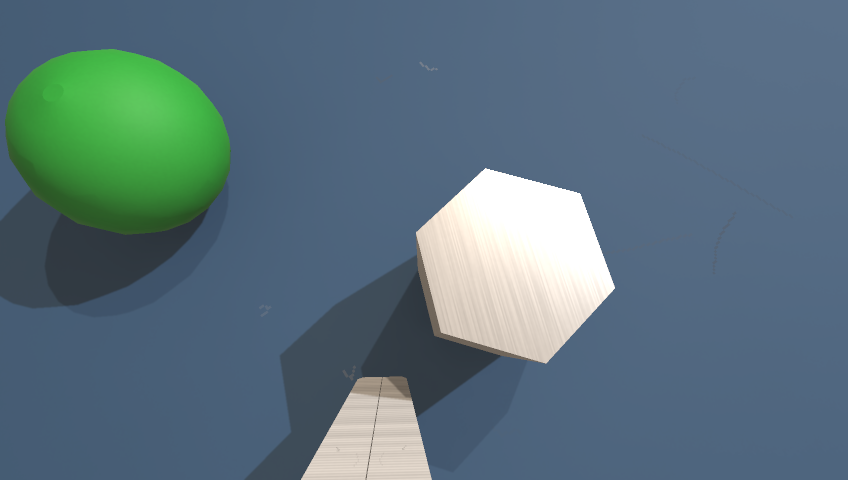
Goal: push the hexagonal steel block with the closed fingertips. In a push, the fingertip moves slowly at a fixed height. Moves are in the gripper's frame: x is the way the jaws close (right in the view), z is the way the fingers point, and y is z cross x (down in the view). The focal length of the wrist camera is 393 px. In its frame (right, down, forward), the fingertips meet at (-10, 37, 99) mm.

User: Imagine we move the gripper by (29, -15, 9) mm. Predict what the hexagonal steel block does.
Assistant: It slides, and turns counterclockwise by about 20° (seen from above).
